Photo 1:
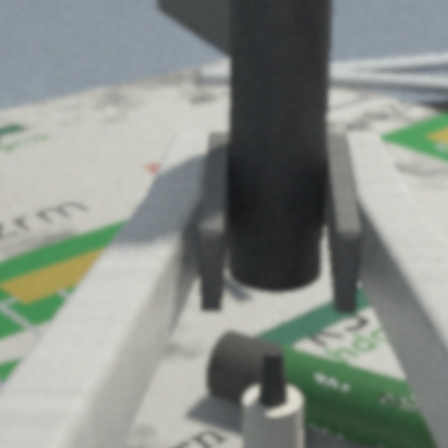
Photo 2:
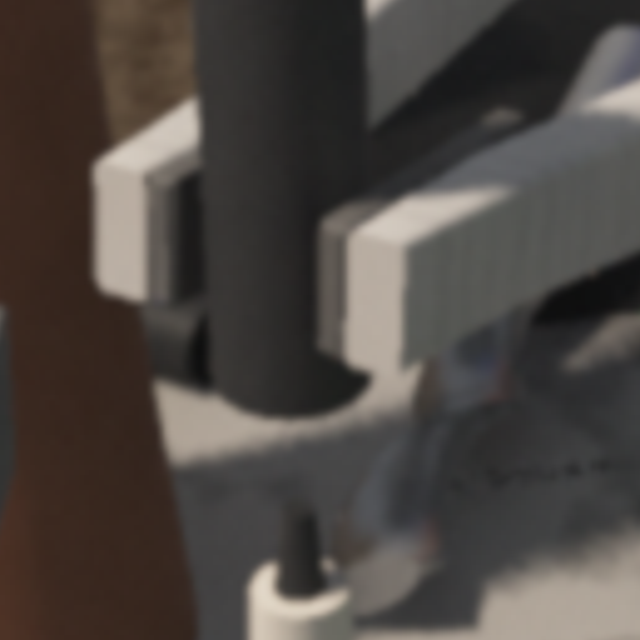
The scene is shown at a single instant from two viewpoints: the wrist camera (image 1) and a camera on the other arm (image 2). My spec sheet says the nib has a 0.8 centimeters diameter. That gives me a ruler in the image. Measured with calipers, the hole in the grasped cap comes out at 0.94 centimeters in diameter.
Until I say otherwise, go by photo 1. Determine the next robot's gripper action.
It's lined up and straight, so slide it straight on.

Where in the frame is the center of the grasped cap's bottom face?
(274, 272)

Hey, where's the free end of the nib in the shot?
(273, 350)

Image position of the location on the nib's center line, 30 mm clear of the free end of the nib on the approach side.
(277, 118)

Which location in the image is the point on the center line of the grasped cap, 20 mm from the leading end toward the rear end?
(278, 113)

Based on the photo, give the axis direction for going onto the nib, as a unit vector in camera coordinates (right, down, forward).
[-0.01, 0.94, 0.35]

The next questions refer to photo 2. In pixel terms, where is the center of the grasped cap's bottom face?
(293, 380)

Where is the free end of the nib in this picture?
(297, 507)

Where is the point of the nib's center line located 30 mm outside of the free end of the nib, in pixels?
(284, 128)

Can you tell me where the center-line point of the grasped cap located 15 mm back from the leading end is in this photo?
(285, 186)

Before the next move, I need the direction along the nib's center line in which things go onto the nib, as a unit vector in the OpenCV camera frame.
[0.02, 0.85, 0.52]

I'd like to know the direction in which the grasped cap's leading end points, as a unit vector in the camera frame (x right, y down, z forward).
[0.02, 0.86, 0.51]

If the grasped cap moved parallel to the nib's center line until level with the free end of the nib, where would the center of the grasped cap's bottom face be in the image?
(297, 507)

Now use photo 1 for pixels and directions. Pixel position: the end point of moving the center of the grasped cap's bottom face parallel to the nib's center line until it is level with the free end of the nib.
(273, 350)
